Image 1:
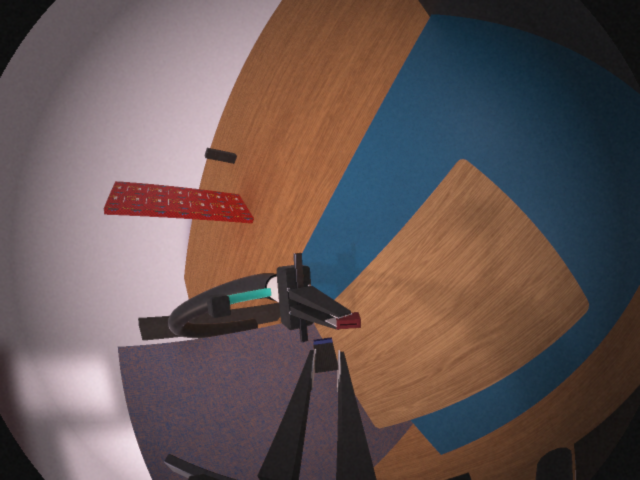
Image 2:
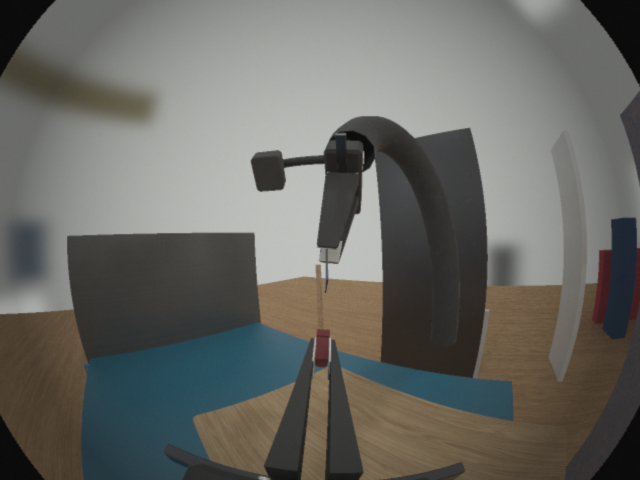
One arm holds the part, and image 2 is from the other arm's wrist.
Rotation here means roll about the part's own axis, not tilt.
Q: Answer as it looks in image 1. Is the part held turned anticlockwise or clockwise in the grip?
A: anticlockwise
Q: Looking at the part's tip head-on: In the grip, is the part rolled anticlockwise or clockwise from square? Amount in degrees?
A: 10° clockwise
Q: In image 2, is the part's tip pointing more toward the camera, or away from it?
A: toward
